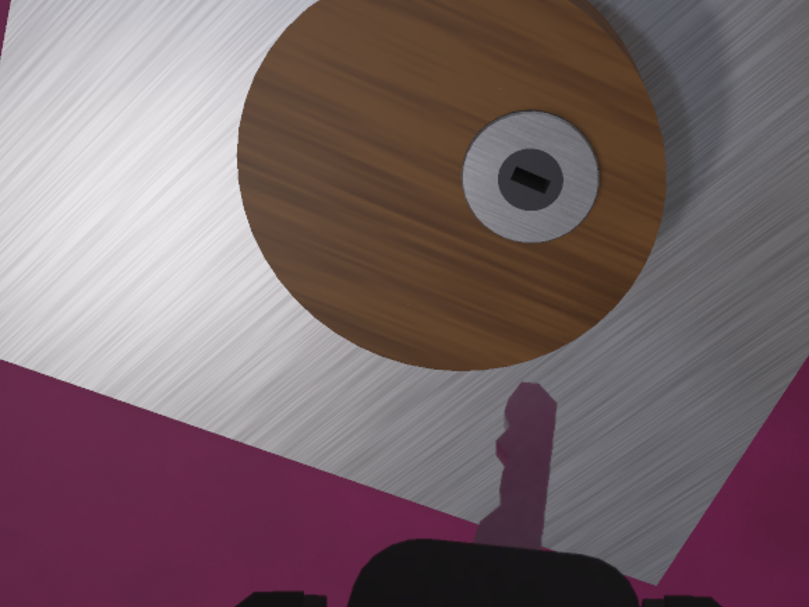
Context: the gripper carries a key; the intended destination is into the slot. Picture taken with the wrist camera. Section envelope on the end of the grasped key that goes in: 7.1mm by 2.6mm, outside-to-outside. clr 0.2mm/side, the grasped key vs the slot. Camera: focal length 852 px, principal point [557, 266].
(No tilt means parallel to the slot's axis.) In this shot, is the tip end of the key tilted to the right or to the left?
It's tilted to the right.

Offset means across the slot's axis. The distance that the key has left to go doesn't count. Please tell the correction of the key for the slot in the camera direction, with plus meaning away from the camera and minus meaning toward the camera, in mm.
-2 mm

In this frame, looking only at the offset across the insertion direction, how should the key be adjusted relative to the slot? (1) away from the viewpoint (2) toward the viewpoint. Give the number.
2

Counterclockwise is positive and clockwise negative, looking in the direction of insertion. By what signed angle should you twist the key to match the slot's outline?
-21°

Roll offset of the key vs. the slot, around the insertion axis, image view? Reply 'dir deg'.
ccw 21

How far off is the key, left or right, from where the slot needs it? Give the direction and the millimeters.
2 mm right

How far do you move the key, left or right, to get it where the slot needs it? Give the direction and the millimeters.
2 mm left

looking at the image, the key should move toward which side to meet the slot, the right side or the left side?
the left side

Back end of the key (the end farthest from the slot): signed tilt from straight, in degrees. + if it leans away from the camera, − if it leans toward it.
12°

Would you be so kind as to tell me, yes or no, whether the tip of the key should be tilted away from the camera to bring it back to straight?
Yes
